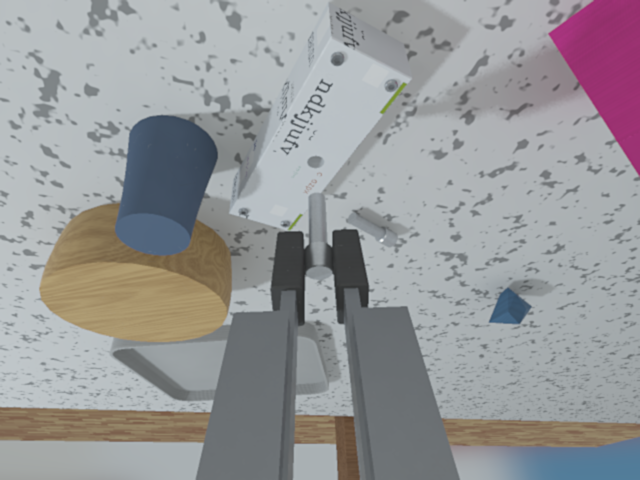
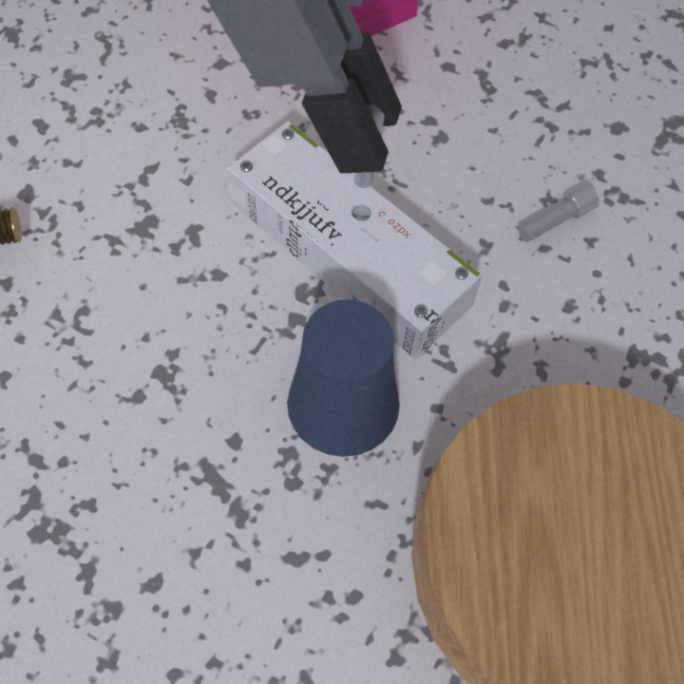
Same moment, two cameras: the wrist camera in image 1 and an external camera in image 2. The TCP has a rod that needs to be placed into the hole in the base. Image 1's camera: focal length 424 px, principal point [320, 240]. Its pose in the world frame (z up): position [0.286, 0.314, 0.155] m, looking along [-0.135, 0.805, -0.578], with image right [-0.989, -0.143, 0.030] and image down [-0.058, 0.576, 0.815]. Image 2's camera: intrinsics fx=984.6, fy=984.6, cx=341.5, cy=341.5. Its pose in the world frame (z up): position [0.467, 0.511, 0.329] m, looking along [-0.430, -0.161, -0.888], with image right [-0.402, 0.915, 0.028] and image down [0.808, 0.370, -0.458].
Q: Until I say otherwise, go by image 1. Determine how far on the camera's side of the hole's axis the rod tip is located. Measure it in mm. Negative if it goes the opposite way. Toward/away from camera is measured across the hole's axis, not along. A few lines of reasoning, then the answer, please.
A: Image 1: tip at [316, 198], hole at [315, 162]
Image 2: tip at [363, 180], hole at [361, 212]
Let g be the gap along the axis, d the offset away from image 1's camera, and s the offset to the right in image 1
s ≈ -0.1 mm
In image 1 it looks 14.2 mm out along the axis: 0.7 g + 0.72 d = 14.2
In image 2 it looks -0.1 mm across the axis (right is positive): 0.98 d + 0.18 s = -0.1
Solving: g = 20.4 mm, d = -0.1 mm
Final answer: 0.1
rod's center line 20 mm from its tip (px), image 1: [318, 239]
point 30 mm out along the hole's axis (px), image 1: [317, 217]
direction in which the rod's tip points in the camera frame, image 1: [-0.03, -0.82, 0.58]
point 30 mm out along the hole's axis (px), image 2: [365, 163]
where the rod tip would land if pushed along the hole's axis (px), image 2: [361, 213]
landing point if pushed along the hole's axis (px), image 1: [315, 161]
